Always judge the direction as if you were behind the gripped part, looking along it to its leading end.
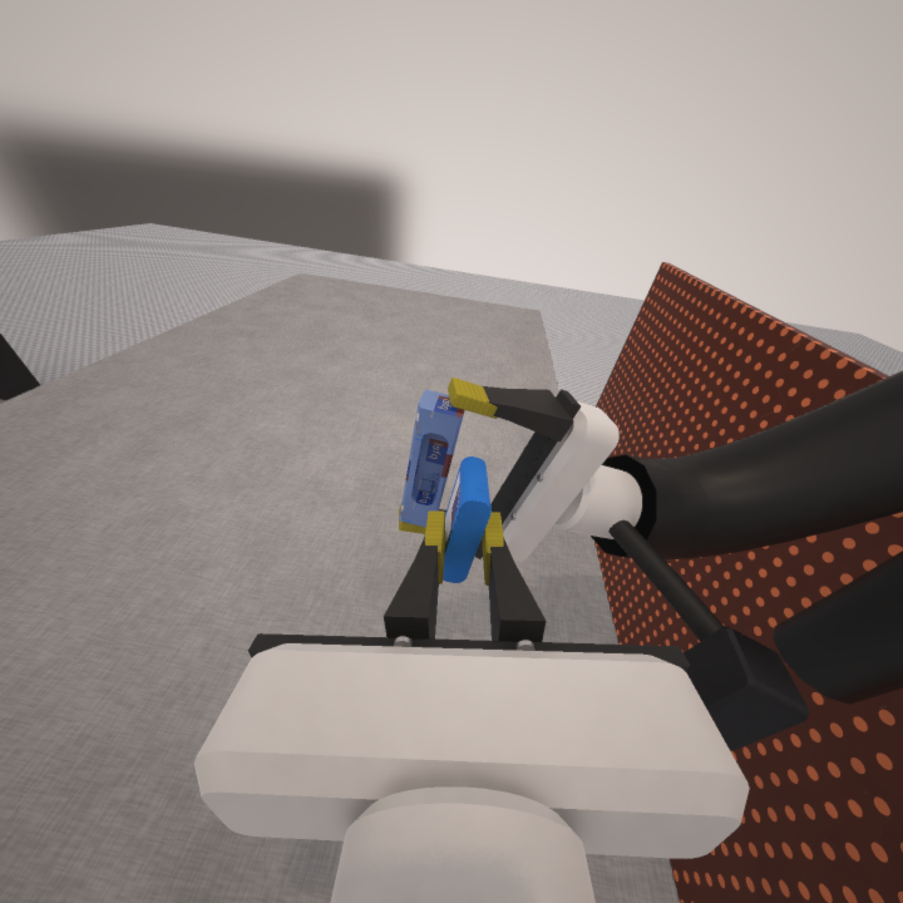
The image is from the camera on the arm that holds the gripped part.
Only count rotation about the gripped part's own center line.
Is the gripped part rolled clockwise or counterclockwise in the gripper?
clockwise
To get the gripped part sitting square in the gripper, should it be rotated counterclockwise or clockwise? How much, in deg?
14 degrees counterclockwise
